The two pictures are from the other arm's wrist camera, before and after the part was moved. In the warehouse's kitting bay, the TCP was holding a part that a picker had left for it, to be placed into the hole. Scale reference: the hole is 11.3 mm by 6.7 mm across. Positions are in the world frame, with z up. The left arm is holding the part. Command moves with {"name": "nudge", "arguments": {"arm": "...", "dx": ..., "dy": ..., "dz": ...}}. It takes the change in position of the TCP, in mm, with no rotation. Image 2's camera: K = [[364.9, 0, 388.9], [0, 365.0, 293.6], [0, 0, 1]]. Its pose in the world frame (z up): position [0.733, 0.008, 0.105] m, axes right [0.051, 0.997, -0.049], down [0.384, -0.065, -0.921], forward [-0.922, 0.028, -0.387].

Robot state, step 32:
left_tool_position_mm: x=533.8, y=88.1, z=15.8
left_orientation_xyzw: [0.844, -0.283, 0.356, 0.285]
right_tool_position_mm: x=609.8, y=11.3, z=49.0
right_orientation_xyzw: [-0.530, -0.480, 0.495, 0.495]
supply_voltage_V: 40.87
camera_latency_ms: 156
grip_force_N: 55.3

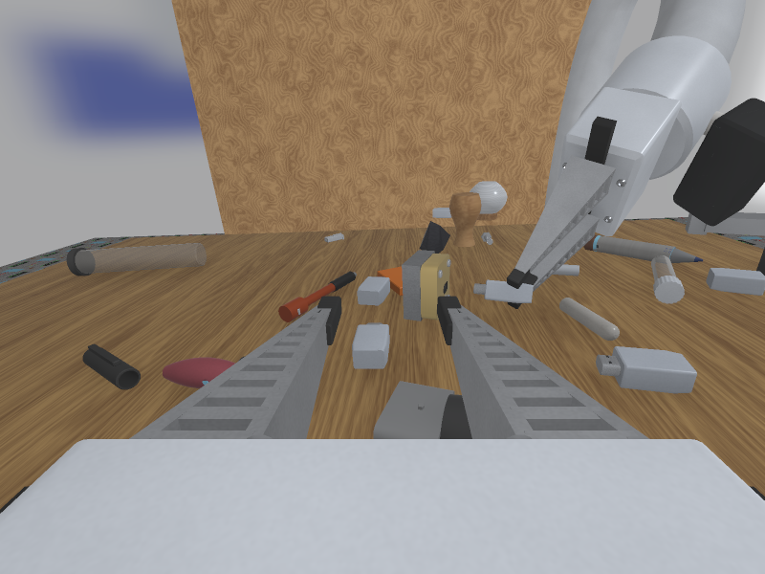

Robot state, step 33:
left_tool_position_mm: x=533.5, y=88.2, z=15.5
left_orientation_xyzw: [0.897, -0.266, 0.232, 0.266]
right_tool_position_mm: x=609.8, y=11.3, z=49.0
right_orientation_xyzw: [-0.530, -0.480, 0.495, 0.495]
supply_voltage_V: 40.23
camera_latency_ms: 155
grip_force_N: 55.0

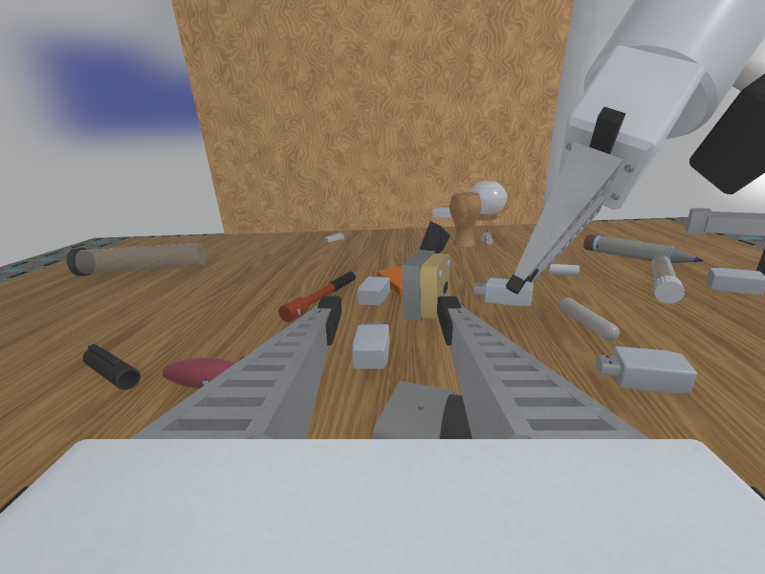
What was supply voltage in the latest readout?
40.23 V
